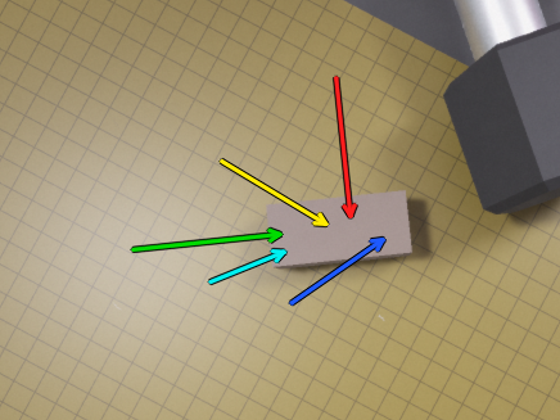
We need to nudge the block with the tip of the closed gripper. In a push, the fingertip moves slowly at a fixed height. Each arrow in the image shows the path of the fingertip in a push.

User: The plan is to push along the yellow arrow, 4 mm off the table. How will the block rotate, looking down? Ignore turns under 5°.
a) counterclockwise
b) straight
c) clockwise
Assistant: a
